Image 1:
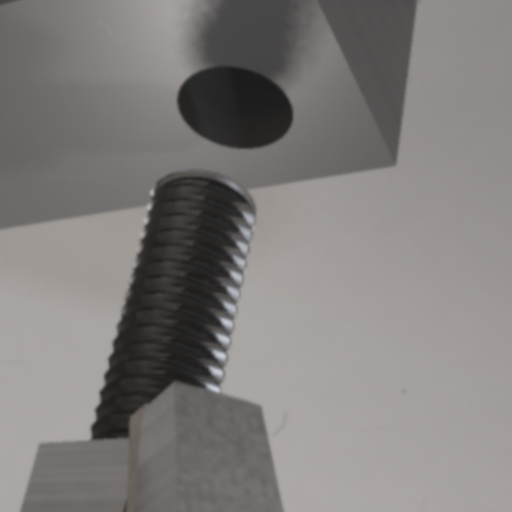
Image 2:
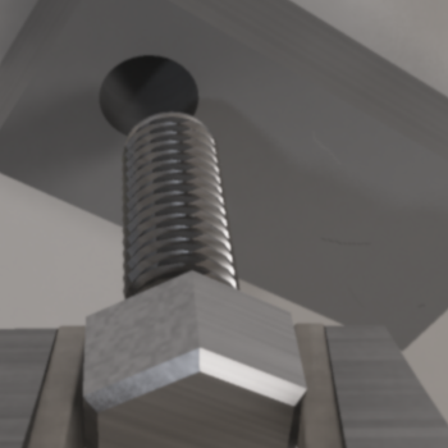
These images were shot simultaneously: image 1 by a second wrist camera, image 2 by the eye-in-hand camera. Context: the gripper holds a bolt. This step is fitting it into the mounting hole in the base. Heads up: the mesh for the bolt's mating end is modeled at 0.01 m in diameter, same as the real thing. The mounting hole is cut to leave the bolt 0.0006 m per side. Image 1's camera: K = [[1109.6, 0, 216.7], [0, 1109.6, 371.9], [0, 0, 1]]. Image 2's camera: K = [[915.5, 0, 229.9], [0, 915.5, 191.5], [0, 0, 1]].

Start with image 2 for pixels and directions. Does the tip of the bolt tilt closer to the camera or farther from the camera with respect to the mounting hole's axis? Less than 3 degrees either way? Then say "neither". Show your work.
Tip at (170, 150)
30 mm back along its center line: (188, 371)
If it were straight, that would be at (188, 371)
The difference has a component of 0.0 px closer to the camera
At about 8.67 px/mm, that's 0.0 / 8.67 = 0.0 mm
Its back end leans asin(0.0 / 30) = 0° that way
=> neither
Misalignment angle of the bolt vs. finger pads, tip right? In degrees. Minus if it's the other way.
-5
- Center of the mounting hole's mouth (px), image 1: (234, 109)
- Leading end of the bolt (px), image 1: (205, 201)
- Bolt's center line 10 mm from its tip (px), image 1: (184, 293)
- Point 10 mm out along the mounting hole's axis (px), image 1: (216, 193)
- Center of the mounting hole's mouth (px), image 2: (149, 98)
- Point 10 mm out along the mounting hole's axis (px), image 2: (152, 150)
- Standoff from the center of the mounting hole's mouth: 10.0 mm
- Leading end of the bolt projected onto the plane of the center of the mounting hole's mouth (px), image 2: (165, 99)
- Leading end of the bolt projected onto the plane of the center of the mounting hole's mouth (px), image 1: (223, 119)
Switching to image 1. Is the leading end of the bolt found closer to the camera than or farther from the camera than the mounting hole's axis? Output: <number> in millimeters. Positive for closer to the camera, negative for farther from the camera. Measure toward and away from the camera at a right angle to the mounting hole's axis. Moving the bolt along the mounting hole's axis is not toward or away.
-1.7
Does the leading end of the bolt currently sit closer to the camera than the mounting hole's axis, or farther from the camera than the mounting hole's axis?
Farther
